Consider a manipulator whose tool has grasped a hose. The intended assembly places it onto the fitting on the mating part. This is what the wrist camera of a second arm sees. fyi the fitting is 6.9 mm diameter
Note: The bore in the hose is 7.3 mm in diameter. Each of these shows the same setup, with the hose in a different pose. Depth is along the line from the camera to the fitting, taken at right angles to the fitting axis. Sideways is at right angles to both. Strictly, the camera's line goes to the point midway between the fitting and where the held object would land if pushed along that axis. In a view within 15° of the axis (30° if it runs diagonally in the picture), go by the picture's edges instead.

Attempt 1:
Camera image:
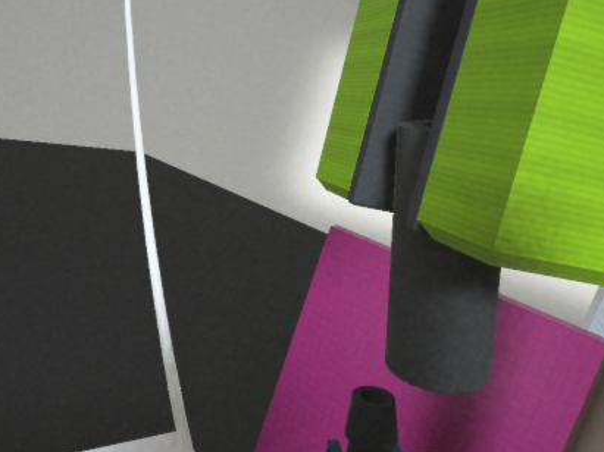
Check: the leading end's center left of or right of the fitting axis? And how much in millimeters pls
right, 7.4 mm

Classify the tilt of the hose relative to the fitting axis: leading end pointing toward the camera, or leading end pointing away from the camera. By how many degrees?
away, 3°

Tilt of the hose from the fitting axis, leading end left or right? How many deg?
0°

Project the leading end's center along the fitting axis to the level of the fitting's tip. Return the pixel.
[434, 388]

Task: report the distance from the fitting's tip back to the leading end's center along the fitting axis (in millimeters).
3.0 mm

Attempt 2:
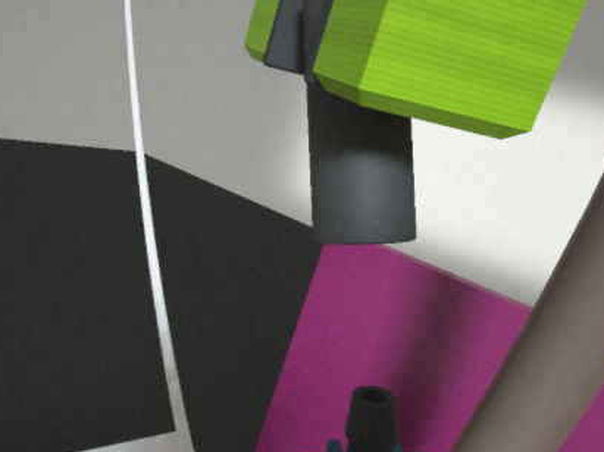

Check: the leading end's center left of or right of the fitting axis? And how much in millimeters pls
left, 2.3 mm

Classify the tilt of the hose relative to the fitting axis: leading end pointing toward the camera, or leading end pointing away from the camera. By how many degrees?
toward, 10°

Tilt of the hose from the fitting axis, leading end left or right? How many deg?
right, 6°

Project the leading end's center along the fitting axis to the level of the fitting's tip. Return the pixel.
[356, 383]

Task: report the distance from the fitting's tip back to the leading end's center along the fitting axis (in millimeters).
20.0 mm

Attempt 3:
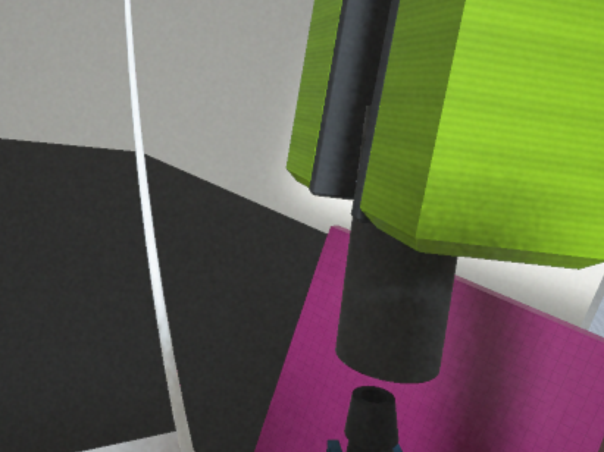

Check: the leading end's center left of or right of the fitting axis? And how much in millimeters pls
right, 1.2 mm

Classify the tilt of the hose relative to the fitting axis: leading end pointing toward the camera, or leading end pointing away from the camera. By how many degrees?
toward, 3°

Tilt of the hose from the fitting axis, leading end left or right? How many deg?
left, 4°

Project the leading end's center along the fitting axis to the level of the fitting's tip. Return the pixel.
[383, 395]

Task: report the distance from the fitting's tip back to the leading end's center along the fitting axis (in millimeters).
4.8 mm

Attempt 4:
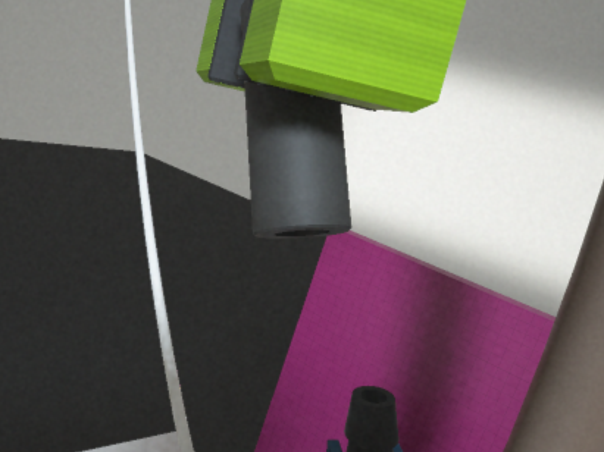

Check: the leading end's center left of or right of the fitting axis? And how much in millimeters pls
left, 10.0 mm

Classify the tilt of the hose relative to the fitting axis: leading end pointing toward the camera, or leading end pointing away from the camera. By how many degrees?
toward, 20°

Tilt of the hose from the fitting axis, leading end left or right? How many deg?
right, 7°

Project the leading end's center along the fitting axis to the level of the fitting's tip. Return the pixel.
[296, 377]

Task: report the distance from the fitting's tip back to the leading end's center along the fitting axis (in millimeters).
20.5 mm

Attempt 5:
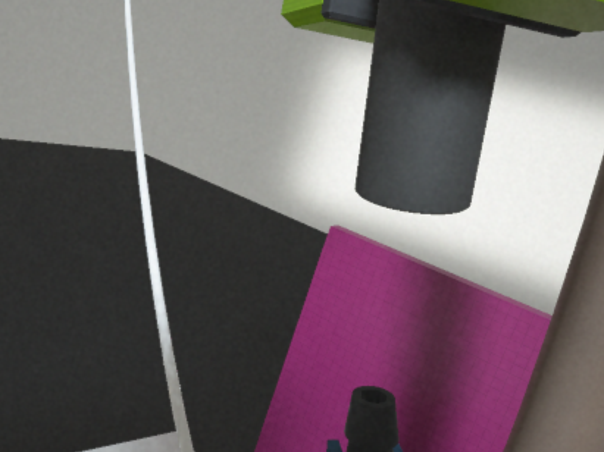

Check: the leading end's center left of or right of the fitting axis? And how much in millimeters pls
right, 2.8 mm

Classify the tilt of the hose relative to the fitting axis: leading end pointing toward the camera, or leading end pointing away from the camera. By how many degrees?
away, 5°

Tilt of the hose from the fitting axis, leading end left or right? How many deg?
left, 5°

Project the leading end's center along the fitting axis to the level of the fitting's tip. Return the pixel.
[396, 406]

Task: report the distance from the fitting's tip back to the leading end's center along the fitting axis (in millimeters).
26.7 mm

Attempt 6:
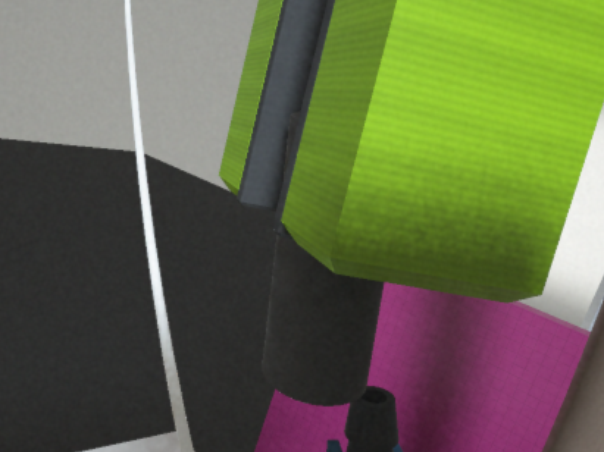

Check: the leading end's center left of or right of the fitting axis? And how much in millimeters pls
left, 7.5 mm

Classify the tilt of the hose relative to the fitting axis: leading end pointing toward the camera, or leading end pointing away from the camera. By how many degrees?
away, 3°

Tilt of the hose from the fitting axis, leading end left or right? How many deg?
left, 5°

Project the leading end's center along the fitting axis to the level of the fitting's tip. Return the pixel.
[312, 405]

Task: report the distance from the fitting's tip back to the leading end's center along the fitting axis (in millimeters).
4.0 mm

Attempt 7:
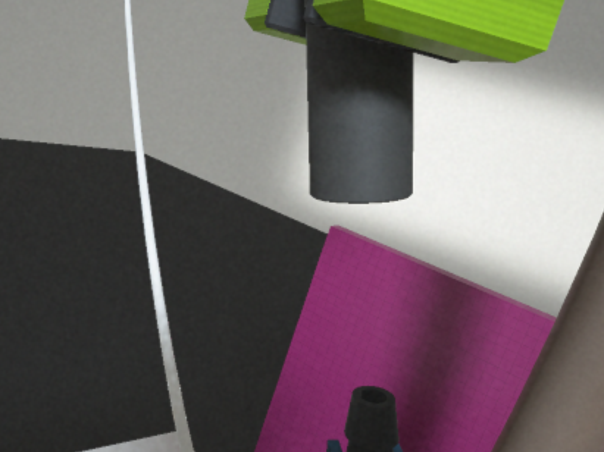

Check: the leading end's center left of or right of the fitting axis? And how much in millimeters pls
left, 3.0 mm

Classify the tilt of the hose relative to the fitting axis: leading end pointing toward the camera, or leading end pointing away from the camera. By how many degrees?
toward, 1°

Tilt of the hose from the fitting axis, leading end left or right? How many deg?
right, 3°

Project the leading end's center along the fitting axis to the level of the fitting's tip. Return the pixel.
[350, 377]

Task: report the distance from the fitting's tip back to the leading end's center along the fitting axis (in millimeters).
25.6 mm

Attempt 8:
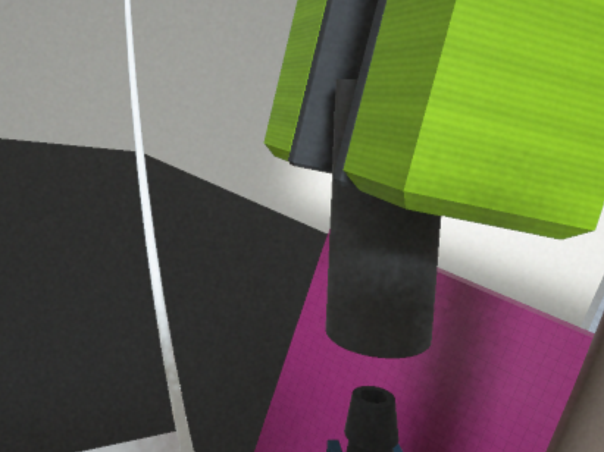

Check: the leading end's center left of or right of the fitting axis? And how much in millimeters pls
0.0 mm

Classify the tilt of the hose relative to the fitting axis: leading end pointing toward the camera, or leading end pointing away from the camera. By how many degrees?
0°

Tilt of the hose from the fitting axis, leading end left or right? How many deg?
0°

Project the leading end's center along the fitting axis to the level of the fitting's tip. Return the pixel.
[373, 396]

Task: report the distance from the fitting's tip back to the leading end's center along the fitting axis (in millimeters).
8.3 mm
